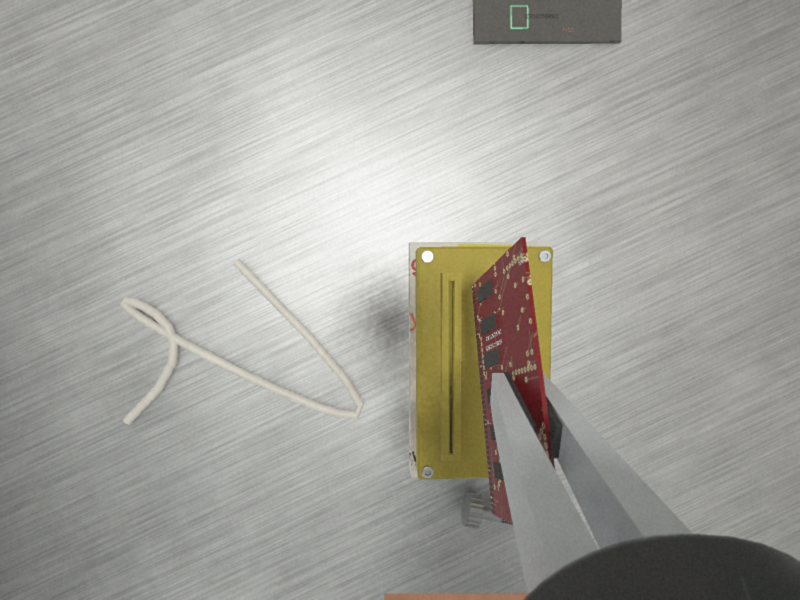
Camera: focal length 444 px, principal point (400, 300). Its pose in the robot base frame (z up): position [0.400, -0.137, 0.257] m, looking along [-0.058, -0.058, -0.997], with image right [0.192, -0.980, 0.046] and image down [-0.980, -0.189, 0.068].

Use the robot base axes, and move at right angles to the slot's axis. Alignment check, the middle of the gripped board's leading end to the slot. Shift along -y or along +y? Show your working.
Move right ≈ -4.6 mm, along [0.19, -0.98, 0.00]
Move toward the bottom of the picture ≈ 1.7 mm, along [-0.98, -0.19, 0.00]
y: -4.6 × -0.98 + 1.7 × -0.19 = 4.2 mm
Final answer: +y
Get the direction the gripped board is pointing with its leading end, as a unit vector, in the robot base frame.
[-0.35, 0.05, -0.93]
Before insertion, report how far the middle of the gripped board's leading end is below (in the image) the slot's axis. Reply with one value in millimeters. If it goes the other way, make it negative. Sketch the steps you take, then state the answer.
Leading end at (482, 391), slot at (451, 368)
Gap along the axis ≈ 53.0 mm
Pushed straight in, it lands at (460, 365)
Its miss has a component of 3.2 px toward the top of the picture
Scale that way ≈ 1.81 px/mm
Offset = 3.2 / 1.81 = 1.8 mm
Final answer: -1.8
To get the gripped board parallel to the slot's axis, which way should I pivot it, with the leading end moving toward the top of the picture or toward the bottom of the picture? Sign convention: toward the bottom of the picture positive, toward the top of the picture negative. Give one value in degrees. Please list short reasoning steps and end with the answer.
Leading end at (482, 391)
50 mm back along its center line: (534, 379)
If it were straight, that would be at (519, 435)
The difference has a component of 52.2 px toward the top of the picture
At about 3.09 px/mm, that's 52.2 / 3.09 = 16.9 mm
Its back end leans asin(16.9 / 50) = 20° that way, so its leading end points toward the bottom of the picture
Final answer: -20
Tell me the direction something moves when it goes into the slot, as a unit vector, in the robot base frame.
[0.00, 0.00, -1.00]
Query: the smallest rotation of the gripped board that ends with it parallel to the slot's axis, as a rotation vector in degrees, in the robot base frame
[-3, -21, 0]
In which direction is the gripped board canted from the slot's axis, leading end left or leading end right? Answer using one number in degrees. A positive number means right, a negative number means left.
-7
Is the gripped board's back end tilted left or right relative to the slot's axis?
Right
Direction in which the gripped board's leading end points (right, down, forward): [-0.16, 0.27, 0.95]
